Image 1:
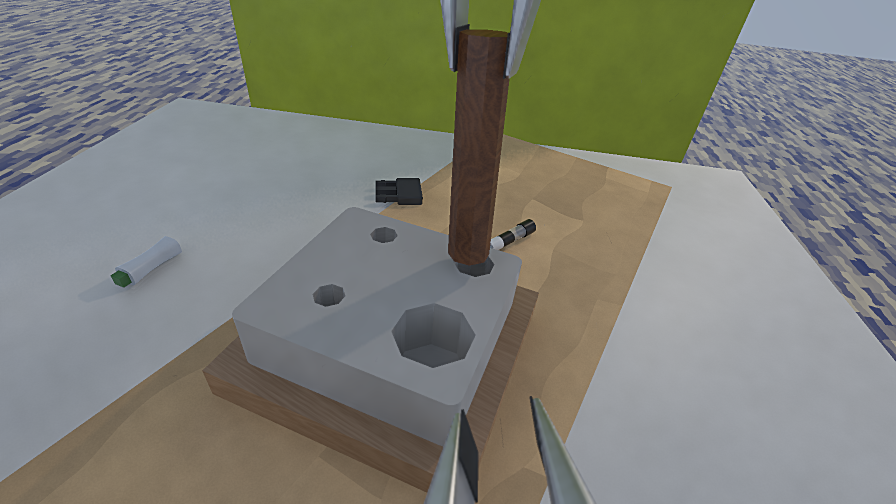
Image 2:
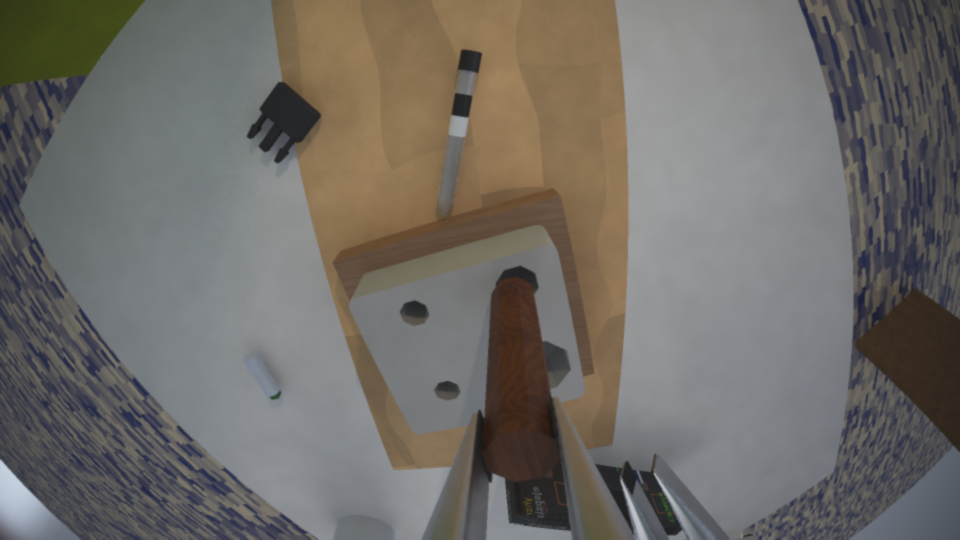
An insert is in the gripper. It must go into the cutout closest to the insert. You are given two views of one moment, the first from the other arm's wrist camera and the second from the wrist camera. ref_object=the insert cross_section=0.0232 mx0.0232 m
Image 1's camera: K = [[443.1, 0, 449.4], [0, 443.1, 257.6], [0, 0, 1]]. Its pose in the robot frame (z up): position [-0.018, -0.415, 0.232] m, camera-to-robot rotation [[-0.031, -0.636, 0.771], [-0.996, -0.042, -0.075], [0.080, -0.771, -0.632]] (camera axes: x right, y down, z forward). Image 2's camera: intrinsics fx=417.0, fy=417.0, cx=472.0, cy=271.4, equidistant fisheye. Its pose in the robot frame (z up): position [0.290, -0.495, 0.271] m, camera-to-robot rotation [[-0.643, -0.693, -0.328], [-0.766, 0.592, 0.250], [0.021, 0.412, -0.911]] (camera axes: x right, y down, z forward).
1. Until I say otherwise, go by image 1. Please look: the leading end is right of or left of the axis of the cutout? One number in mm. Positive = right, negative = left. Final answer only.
-4.2
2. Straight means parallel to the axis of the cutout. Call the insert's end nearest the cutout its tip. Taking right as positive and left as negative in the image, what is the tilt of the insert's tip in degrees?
2.5°
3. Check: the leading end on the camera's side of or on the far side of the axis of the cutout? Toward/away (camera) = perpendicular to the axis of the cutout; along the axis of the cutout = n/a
Camera's side
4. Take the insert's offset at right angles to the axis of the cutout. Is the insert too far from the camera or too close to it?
Too close to the camera, by 1.1 mm.
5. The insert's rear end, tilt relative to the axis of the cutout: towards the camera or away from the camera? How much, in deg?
5.0° away
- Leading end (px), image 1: (468, 253)
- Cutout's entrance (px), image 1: (474, 263)
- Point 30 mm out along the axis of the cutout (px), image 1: (480, 223)
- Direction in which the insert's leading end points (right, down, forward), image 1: [-0.05, 0.83, 0.56]
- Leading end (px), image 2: (513, 297)
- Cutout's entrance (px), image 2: (517, 285)
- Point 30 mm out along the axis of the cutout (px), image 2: (524, 311)
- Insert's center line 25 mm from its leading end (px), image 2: (514, 317)
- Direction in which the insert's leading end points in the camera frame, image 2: [0.06, -0.36, 0.93]
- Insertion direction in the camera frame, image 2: [-0.02, -0.41, 0.91]
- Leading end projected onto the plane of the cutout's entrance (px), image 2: (511, 290)
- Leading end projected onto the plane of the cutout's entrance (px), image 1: (467, 263)
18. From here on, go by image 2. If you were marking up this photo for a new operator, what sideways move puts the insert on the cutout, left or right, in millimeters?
Right, 3.7 mm
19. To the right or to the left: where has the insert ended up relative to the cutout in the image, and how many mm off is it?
To the left, 3.7 mm
